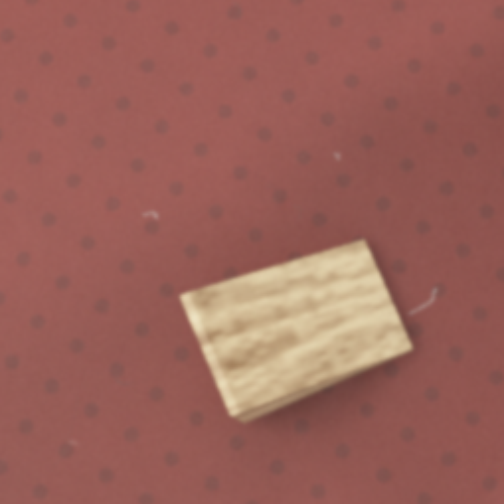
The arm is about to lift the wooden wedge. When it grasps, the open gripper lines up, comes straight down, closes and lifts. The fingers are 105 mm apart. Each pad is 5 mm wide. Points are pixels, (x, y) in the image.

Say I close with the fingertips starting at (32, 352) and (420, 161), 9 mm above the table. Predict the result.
The fingers miss it, and close on air.
